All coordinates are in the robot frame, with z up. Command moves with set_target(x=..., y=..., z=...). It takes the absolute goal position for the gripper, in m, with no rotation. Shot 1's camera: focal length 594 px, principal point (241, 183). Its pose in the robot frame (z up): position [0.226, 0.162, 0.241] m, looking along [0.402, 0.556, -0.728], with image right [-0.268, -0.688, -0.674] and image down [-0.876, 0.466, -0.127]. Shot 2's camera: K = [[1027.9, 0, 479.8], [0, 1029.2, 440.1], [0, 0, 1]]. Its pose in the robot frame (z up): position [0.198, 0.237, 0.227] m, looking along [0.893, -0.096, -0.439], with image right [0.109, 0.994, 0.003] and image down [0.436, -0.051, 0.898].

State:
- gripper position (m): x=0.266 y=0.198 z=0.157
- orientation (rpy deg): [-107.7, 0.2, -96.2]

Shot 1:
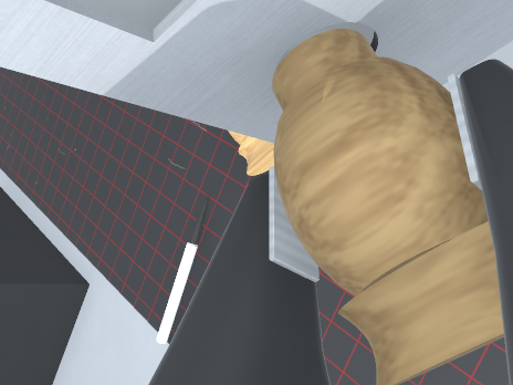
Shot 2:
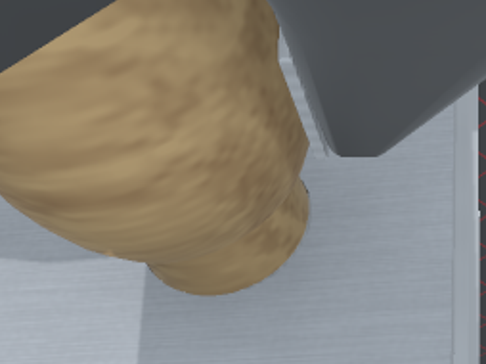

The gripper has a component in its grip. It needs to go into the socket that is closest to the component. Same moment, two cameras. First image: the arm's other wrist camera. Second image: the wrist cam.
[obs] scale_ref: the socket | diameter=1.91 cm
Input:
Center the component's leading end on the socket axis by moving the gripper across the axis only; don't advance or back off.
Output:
set_target(x=0.266, y=0.197, z=0.155)
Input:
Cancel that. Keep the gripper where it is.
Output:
set_target(x=0.266, y=0.198, z=0.157)
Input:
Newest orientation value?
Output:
[-107.7, 0.2, -96.2]
